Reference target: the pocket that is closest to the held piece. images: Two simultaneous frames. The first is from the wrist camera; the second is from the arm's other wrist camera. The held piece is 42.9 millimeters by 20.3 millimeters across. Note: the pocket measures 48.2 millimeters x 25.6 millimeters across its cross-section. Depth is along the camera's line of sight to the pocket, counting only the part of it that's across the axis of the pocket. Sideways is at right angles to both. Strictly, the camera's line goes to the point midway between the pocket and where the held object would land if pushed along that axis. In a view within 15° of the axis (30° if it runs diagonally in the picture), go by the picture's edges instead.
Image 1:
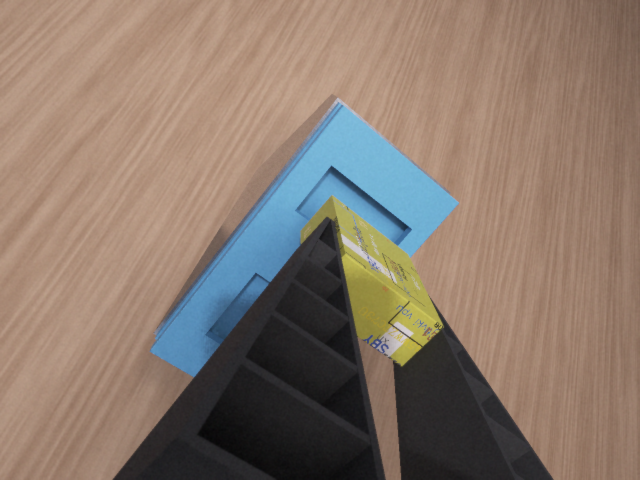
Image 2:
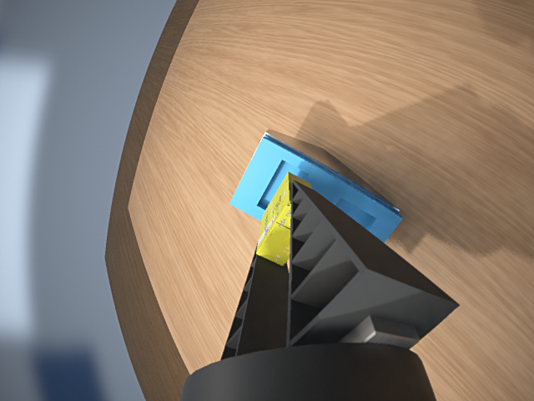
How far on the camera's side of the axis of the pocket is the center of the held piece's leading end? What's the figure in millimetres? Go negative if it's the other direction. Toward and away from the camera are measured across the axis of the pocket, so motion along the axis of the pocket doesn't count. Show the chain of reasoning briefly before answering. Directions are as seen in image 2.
Image 2: leading end at (286,199), pocket at (281,190)
Image 1: leading end at (354,242), pocket at (354,220)
Let g be the gap along the axis, d the offset away from image 2's camera, and s the offset to the right in image 2
s ≈ 5.0 mm
In image 2 it looks 6.2 mm out along the axis: 0.36 g + 0.93 d - 0.03 s = 6.2
In image 1 it looks 8.4 mm out along the axis: 0.34 g - 0.71 d + 0.62 s = 8.4
Solving: g = 16.5 mm, d = 0.4 mm
=> -0.4
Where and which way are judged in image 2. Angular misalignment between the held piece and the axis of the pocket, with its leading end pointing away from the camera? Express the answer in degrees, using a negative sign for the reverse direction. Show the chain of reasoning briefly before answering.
If it were straight, the held piece would be seen about 23° from end-on
It's seen about 24° from end-on
Its rear end leans 24 - 23 = 1° away from the camera, so its leading end points towards the camera
=> -1
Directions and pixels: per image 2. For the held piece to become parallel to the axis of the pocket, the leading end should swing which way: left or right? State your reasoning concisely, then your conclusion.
Leading end at (286,199)
50 mm back along its center line: (286,231)
If it were straight, that would be at (280,229)
The difference has a component of 6.3 px right
At about 1.58 px/mm, that's 6.3 / 1.58 = 4.0 mm
Its rear end leans asin(4.0 / 50) = 5° that way, so its leading end points left
=> Right
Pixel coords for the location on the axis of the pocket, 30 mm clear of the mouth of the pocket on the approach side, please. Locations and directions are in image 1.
(366,243)
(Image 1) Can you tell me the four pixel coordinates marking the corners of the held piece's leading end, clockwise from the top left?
(331,195), (406,253), (376,285), (301,230)
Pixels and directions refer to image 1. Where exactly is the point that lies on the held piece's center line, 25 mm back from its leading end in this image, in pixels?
(362,269)
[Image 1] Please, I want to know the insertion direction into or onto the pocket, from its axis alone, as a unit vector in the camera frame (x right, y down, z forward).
[-0.09, -0.34, 0.94]
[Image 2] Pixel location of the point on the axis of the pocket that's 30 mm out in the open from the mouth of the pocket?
(278,204)
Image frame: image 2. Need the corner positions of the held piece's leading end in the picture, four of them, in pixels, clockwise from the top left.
(288,172), (309,183), (283,224), (263,214)
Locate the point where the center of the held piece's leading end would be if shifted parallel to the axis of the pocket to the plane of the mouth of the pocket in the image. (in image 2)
(287,192)
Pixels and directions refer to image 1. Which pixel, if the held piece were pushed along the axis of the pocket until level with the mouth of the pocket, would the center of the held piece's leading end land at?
(349,229)
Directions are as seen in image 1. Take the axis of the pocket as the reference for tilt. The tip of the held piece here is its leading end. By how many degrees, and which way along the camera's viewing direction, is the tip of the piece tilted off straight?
3° toward the camera
